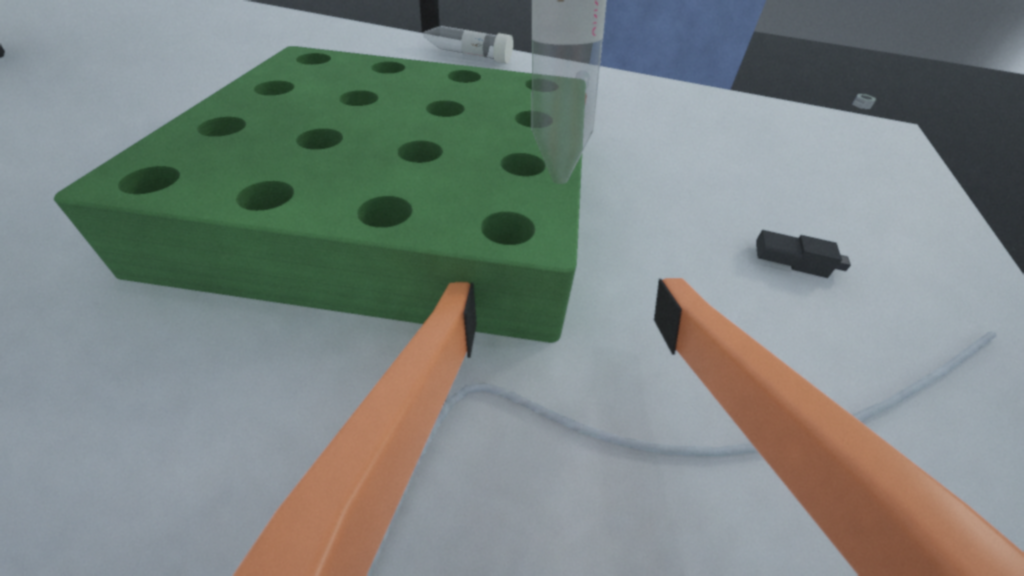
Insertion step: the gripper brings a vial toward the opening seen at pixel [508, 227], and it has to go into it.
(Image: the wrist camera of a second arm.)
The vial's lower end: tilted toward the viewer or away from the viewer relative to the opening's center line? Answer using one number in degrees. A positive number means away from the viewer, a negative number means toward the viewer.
-6
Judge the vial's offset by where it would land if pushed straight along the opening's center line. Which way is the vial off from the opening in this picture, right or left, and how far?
Right, 15.2 mm
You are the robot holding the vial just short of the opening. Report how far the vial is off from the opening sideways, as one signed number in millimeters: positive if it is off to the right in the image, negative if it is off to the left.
+15.2 mm
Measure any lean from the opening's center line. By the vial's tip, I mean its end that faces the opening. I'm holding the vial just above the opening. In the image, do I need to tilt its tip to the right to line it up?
No
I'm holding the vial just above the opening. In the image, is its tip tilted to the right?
Yes
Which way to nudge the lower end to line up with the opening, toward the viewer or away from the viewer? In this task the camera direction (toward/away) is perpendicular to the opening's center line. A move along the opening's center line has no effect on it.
Away
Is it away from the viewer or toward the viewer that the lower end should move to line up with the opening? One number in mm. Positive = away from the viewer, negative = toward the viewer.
4.9
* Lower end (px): (559,180)
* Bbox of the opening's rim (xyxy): [480, 211, 535, 245]
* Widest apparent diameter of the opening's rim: 55 px
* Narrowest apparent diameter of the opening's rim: 33 px
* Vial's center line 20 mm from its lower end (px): (563,113)
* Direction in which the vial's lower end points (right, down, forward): [0.02, 0.78, 0.63]
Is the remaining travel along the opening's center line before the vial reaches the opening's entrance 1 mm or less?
No
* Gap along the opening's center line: 23.7 mm
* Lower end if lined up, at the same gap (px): (512,167)
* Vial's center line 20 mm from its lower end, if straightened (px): (570,117)
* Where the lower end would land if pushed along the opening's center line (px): (550,240)
